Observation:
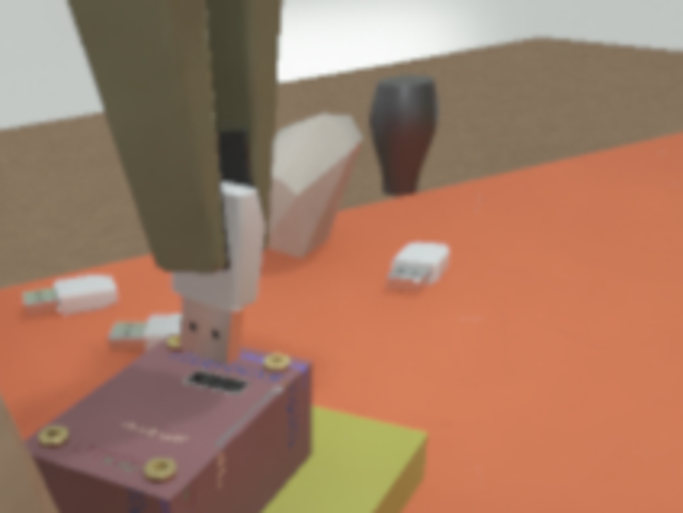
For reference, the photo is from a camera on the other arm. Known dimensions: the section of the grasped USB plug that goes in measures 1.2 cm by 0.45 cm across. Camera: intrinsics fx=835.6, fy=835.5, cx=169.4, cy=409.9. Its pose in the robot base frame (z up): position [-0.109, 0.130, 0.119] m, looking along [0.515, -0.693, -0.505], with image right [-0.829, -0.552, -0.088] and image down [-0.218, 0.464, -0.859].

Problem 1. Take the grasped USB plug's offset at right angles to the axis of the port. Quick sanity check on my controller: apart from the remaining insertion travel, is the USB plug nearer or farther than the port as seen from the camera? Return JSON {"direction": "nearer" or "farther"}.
{"direction": "nearer"}
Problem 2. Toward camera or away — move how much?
2.5 mm away from the camera.
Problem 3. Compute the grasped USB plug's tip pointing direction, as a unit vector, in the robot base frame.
[0.10, 0.10, -0.99]
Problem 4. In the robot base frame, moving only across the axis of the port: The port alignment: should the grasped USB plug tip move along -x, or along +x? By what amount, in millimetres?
+x, 0.3 mm
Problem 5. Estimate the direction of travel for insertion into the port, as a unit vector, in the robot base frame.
[0.00, 0.00, -1.00]
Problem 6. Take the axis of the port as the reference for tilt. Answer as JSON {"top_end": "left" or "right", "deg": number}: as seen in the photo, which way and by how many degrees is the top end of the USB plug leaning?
{"top_end": "right", "deg": 8}
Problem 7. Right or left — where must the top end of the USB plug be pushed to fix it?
It must be pushed to the left.
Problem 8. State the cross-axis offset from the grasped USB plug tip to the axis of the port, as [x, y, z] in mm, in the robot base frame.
[0.3, -2.8, 0.0]
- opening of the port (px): (217, 382)
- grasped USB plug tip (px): (208, 353)
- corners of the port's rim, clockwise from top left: (184, 381), (197, 370), (250, 382), (237, 394)
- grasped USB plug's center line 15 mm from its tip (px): (214, 281)
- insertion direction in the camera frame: [0.09, 0.86, 0.50]
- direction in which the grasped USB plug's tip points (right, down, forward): [-0.05, 0.88, 0.48]
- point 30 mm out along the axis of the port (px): (207, 241)
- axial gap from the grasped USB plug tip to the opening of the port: 7.9 mm
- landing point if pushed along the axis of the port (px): (211, 388)
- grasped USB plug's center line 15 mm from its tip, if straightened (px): (203, 282)
